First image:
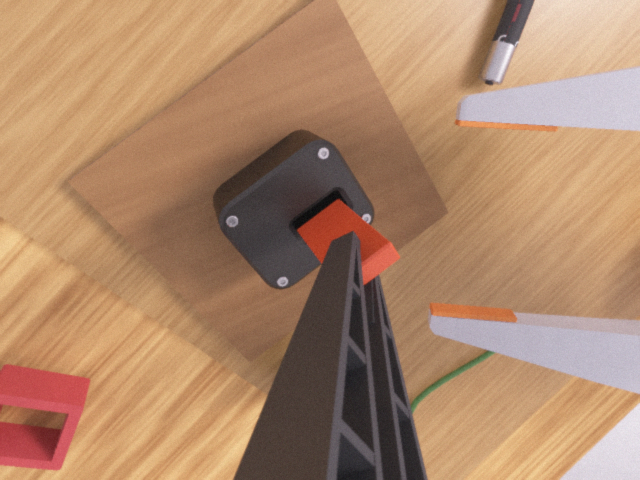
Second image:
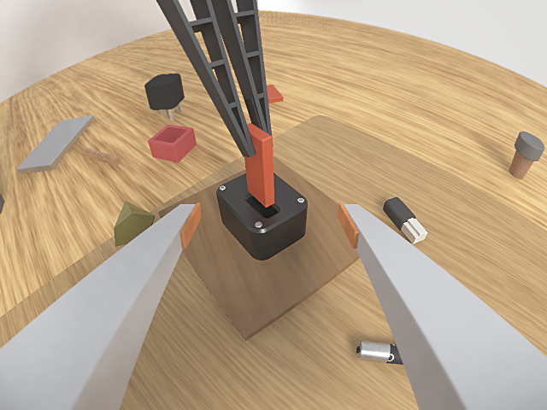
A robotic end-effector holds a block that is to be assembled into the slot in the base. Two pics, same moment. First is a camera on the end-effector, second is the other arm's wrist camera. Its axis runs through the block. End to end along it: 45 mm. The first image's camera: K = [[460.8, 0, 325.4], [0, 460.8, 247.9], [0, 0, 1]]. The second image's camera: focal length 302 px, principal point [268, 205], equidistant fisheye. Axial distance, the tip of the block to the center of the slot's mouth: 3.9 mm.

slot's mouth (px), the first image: [321, 216]
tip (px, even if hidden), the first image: [321, 220]
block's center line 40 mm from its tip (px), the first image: [362, 264]
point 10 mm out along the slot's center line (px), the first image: [330, 224]
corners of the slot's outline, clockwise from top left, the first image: [291, 224], [338, 189], [350, 208], [305, 242]
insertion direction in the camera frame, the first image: [-0.30, -0.36, 0.88]
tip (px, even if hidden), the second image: [261, 197]
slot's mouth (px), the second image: [261, 203]
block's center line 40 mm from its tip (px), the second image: [256, 139]
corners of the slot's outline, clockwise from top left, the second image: [245, 197], [257, 191], [278, 210], [266, 217]
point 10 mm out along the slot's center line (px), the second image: [260, 190]
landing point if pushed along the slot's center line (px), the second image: [261, 202]
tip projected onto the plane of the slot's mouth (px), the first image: [318, 217]

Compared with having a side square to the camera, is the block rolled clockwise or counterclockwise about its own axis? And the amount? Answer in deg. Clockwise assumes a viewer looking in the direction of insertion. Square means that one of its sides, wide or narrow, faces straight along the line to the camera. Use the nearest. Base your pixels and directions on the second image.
counterclockwise, 33 degrees

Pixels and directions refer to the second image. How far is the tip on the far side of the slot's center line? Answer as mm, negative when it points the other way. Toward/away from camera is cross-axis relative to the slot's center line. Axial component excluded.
1.2

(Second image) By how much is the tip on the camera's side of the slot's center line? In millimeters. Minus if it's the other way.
-1.2

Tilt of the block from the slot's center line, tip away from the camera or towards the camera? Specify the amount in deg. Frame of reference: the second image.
0 degrees

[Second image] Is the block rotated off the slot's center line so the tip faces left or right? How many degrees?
0 degrees
